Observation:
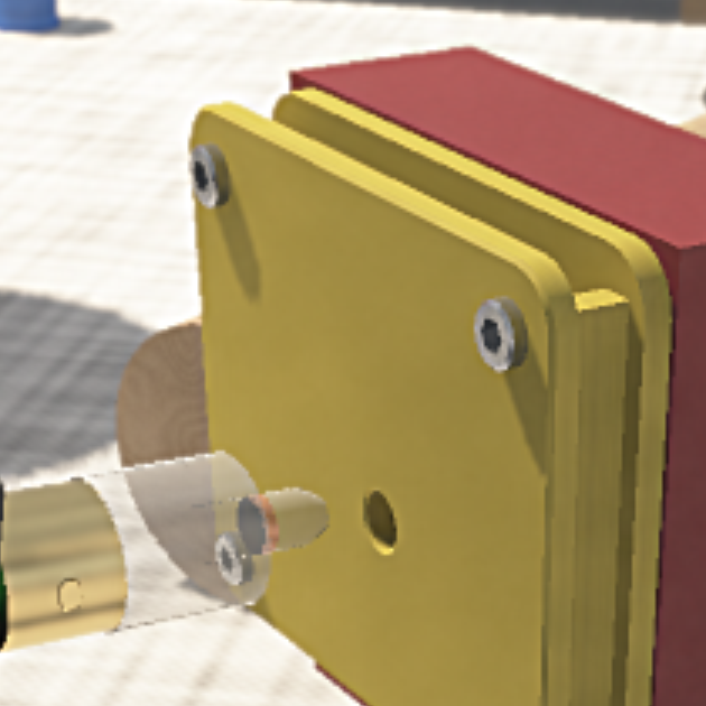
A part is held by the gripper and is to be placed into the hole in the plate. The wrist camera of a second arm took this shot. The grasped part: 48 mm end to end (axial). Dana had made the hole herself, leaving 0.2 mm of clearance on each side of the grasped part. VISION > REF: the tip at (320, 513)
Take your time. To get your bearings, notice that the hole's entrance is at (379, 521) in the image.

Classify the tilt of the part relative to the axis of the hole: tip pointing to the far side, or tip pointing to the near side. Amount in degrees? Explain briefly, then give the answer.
If it were straight, the part would be seen about 64° from end-on
It's seen about 61° from end-on
Its back end leans 64 - 61 = 3° to the near side, so its tip points to the far side
Answer: far side, 3°
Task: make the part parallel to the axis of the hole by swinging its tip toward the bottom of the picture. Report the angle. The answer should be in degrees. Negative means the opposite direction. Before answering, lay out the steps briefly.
Tip at (320, 513)
20 mm back along its center line: (97, 554)
If it were straight, that would be at (96, 567)
The difference has a component of 12.1 px toward the top of the picture
At about 13.26 px/mm, that's 12.1 / 13.26 = 0.9 mm
Its back end leans asin(0.9 / 20) = 3° that way, so its tip points toward the bottom of the picture
Answer: -3
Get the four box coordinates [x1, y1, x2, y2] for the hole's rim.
[364, 491, 394, 551]
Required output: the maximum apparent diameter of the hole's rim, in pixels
61 px
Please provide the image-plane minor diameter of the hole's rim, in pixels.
27 px
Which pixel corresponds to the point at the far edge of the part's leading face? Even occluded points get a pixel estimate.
(312, 515)
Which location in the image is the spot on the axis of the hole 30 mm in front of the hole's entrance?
(46, 604)
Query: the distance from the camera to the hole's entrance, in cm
19.1 cm
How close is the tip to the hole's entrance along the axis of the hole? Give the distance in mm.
5.6 mm
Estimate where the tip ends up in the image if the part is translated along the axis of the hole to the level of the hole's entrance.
(378, 498)
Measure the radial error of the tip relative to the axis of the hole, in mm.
2.0 mm
